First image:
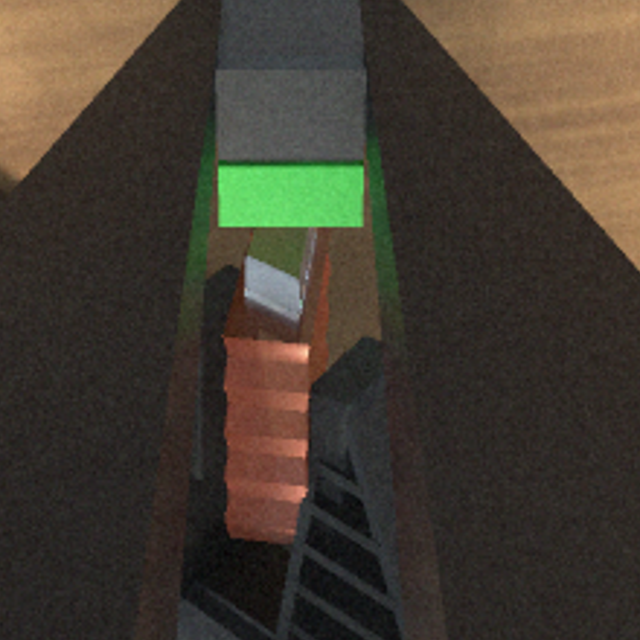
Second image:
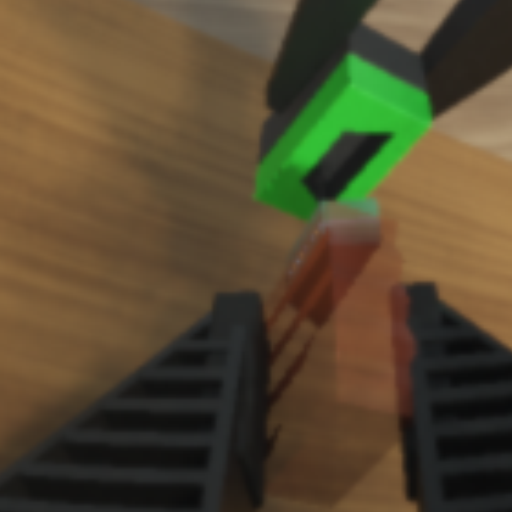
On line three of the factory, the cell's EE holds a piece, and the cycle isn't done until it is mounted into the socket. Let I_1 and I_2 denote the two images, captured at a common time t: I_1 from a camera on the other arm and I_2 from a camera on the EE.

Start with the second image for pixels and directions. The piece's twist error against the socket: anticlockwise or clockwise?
The twist error is anticlockwise.

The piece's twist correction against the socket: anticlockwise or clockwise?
The twist correction is clockwise.

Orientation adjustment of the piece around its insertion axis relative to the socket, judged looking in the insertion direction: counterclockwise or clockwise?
clockwise

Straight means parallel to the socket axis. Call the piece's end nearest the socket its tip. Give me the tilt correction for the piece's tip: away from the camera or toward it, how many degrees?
Toward the camera, 3°

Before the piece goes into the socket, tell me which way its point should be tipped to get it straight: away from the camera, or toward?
Toward

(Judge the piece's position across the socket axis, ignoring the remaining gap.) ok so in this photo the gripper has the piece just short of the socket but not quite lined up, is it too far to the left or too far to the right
too far to the left

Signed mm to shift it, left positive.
-3.0 mm

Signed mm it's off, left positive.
3.0 mm

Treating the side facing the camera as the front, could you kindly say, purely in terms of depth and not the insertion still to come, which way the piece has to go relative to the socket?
Toward the front

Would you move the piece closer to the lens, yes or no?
Yes

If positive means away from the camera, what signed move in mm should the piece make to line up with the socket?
-2.0 mm
